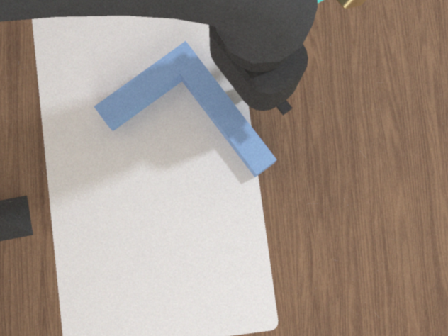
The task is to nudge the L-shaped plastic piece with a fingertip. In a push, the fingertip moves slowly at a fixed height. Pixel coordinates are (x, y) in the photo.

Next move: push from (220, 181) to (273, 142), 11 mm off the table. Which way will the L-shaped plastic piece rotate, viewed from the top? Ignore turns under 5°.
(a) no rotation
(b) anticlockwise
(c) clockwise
b
